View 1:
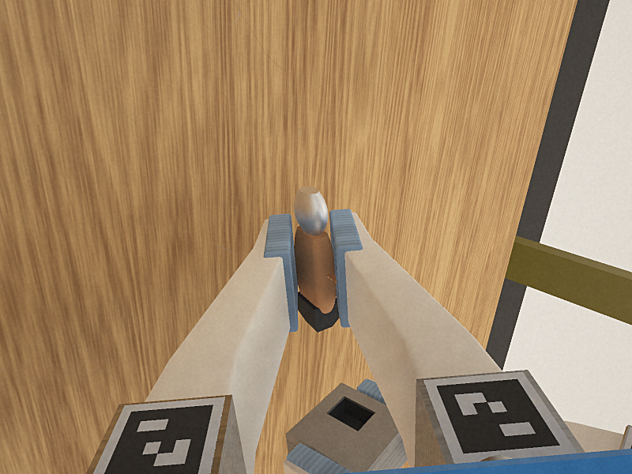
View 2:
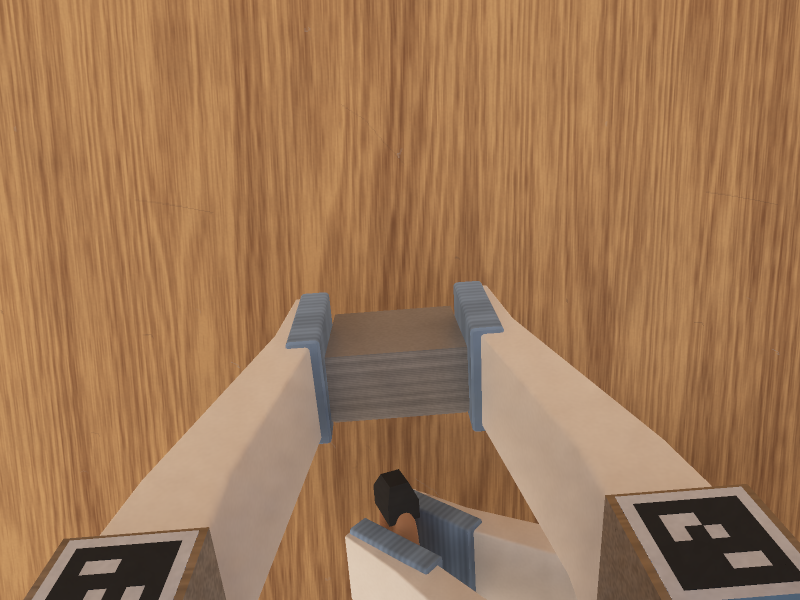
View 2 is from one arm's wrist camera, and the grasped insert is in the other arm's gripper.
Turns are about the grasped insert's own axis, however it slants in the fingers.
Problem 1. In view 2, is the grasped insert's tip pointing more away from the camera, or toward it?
Toward
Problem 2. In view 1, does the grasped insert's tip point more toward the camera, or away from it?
Away
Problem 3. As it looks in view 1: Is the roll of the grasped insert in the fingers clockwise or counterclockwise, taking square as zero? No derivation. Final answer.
Counterclockwise
